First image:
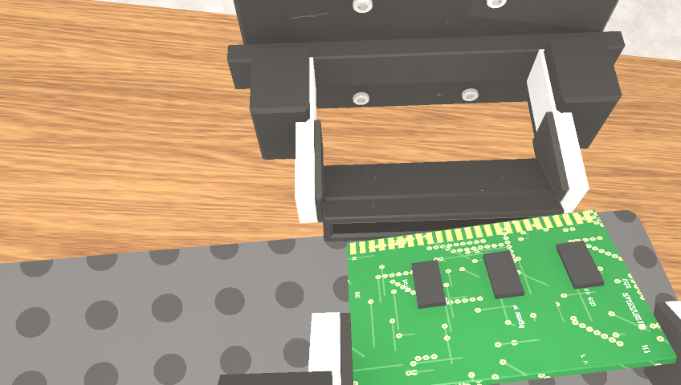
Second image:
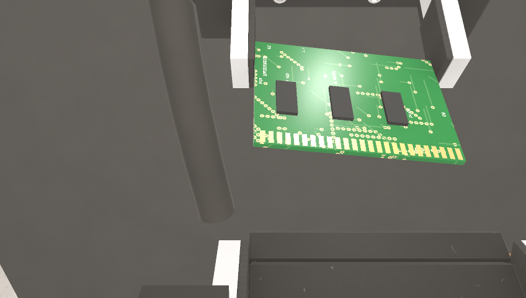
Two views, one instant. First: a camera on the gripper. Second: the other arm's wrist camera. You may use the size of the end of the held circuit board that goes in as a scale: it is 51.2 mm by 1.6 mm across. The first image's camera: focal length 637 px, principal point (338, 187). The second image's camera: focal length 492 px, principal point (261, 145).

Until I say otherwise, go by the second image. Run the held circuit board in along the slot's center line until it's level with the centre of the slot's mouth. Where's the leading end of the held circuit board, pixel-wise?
(371, 210)
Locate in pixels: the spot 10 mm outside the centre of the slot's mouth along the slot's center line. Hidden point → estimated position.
(366, 204)
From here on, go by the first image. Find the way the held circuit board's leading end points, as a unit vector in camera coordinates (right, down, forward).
[-0.01, -0.58, 0.81]
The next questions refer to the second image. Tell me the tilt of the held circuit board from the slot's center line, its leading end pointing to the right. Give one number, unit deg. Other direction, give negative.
0
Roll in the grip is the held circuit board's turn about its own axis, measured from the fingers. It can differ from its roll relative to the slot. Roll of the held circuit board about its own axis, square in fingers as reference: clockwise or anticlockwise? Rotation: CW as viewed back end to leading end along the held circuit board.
Anticlockwise
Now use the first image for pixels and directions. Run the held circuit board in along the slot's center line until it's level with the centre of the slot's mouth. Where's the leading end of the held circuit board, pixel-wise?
(456, 185)
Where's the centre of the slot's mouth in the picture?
(442, 227)
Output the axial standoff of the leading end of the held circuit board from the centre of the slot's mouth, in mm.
15.7
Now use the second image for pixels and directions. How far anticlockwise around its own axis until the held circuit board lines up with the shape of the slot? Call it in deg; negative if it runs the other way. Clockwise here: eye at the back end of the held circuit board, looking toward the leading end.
-8
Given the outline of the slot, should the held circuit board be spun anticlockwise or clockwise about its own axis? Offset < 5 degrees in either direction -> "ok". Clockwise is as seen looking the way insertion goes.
Clockwise
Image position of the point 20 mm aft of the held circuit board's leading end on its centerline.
(351, 96)
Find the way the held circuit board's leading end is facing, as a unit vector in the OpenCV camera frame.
[0.00, 0.75, -0.66]
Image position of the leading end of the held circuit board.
(361, 154)
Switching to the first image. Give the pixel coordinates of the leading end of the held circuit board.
(468, 228)
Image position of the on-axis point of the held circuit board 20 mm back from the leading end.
(488, 298)
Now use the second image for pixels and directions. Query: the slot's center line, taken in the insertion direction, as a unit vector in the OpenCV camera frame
[0.00, 0.75, -0.66]
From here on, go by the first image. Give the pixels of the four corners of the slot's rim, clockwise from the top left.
(332, 225), (554, 218), (551, 228), (332, 235)
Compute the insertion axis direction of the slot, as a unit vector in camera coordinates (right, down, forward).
[-0.01, -0.58, 0.81]
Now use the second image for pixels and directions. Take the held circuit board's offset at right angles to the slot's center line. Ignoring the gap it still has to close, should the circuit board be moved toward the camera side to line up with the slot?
No
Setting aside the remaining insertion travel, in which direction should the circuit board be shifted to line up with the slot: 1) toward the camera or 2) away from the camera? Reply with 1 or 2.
2
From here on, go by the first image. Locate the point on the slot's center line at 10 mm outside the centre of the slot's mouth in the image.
(449, 254)
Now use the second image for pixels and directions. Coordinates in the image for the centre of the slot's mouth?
(372, 239)
